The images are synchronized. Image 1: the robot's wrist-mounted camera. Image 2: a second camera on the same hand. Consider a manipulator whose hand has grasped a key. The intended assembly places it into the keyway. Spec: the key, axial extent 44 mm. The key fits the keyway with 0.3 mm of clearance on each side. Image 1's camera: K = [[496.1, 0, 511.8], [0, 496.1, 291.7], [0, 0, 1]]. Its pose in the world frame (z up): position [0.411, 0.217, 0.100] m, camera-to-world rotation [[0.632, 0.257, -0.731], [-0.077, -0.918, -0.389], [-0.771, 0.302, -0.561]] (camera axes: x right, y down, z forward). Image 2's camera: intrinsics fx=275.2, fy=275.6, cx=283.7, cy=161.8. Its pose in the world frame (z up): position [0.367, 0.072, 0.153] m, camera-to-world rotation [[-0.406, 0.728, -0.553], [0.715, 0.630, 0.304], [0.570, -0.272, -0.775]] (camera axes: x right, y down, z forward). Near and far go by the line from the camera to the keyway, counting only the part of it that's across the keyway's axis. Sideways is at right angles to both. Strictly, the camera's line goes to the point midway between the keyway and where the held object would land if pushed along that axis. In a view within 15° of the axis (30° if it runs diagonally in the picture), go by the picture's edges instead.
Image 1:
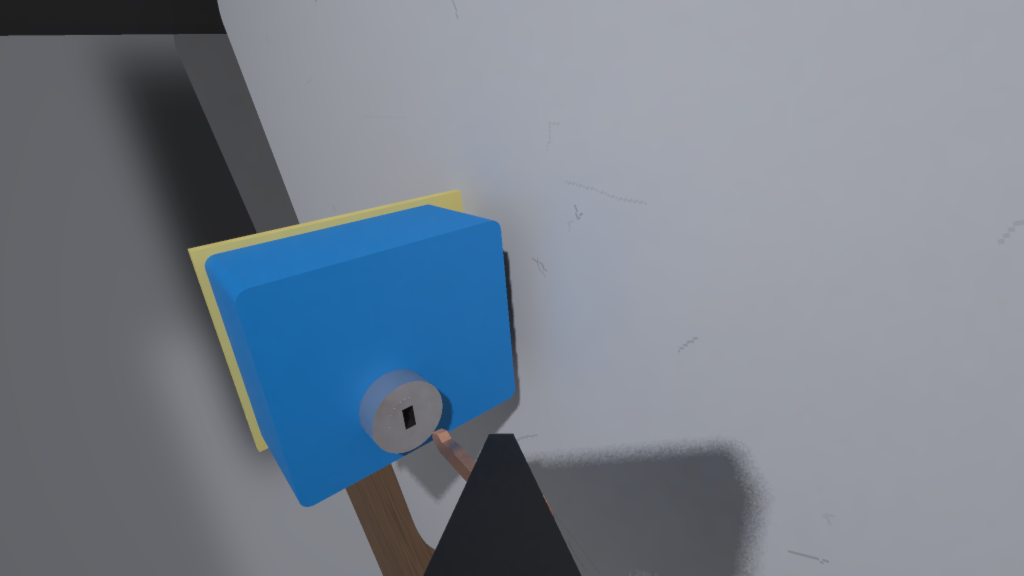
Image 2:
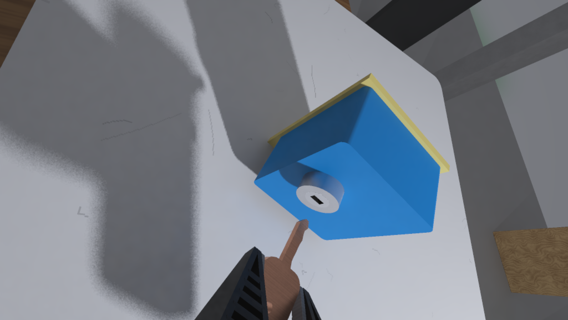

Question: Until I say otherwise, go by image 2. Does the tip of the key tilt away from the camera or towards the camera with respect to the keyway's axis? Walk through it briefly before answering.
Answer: If it were straight, the key would be seen about 65° from end-on
It's seen about 62° from end-on
Its rear end leans 65 - 62 = 3° towards the camera, so its tip points away from the camera
=> away
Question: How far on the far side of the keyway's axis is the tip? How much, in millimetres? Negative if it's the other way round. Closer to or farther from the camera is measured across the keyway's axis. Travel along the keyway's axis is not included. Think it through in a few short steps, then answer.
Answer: Image 2: tip at (305, 220), keyway at (317, 199)
Image 1: tip at (437, 433), keyway at (409, 417)
Let g be the gap along the axis, d the offset away from image 2's camera, and s the offset to the right in image 2
s ≈ -1.2 mm
In image 2 it looks 10.8 mm out along the axis: 0.87 g + 0.49 d = 10.8
In image 1 it looks -1.8 mm across the axis (down is positive): -1.0 d + 0.07 s = -1.8
Solving: g = 11.4 mm, d = 1.7 mm
=> 1.7
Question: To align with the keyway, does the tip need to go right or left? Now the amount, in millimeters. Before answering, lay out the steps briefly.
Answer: Tip at (305, 220), keyway at (317, 199)
Gap along the axis ≈ 11.4 mm
Pushed straight in, it lands at (314, 200)
Its miss has a component of 2.5 px left
Scale that way ≈ 2.11 px/mm
Offset = 2.5 / 2.11 = 1.2 mm
=> 1.2 mm right
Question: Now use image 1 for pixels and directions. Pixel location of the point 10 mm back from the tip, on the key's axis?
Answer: (456, 454)
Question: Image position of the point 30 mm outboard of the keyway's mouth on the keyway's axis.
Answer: (470, 474)
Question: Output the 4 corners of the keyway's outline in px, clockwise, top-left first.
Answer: (401, 410), (412, 404), (416, 424), (405, 429)
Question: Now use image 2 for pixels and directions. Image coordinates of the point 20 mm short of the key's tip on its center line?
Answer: (287, 259)
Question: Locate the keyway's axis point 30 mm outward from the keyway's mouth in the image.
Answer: (292, 257)
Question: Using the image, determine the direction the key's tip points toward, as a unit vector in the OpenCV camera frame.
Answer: [0.42, -0.68, 0.60]
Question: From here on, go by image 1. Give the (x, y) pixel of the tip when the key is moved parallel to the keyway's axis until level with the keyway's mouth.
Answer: (415, 414)
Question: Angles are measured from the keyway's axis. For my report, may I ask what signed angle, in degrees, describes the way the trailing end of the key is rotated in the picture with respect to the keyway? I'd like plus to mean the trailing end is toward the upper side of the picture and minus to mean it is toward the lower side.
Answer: -4°
